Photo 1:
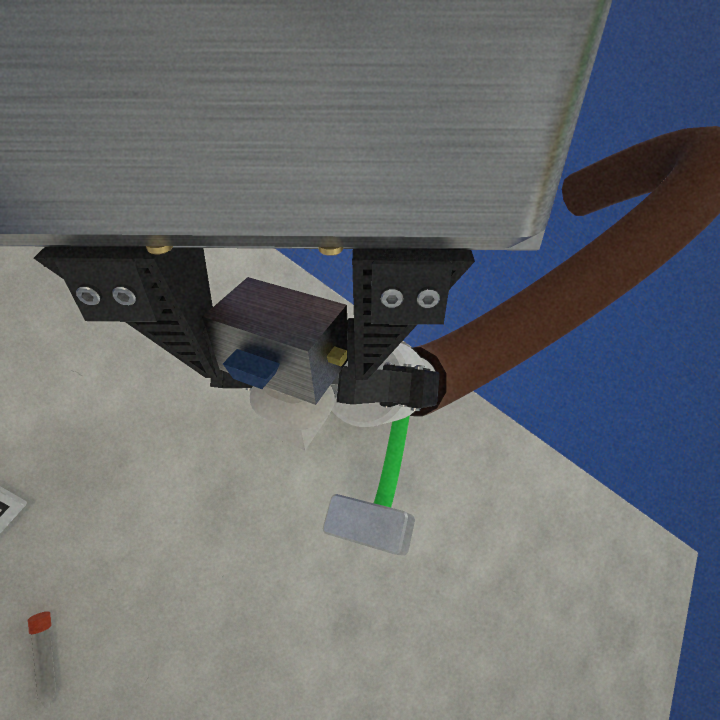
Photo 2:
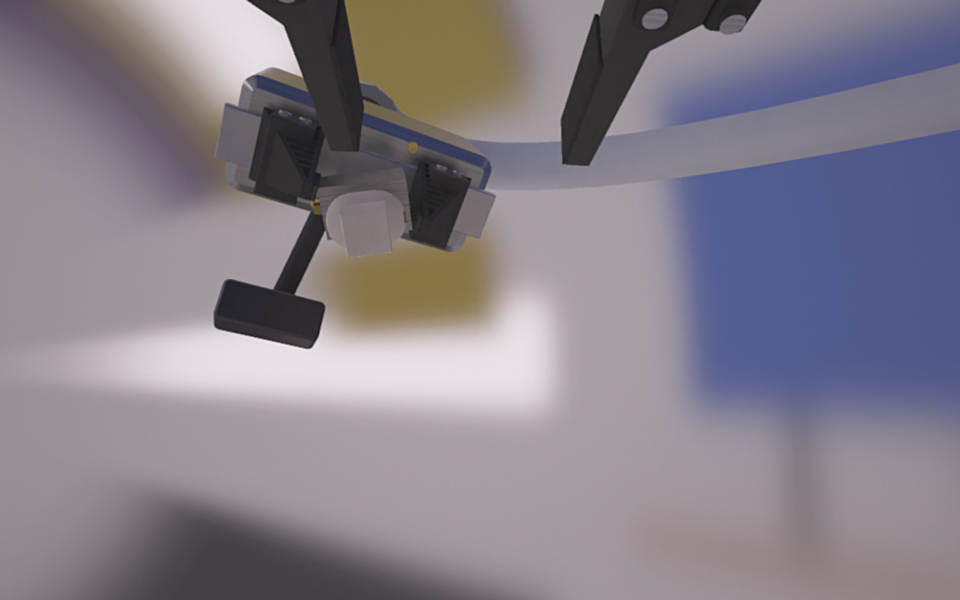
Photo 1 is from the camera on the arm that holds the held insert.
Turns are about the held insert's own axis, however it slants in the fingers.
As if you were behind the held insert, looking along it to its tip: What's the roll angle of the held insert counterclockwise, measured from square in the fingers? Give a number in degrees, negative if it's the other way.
-25
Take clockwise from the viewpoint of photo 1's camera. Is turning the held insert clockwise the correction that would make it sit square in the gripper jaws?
no
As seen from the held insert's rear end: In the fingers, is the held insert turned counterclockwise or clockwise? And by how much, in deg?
clockwise, 25°
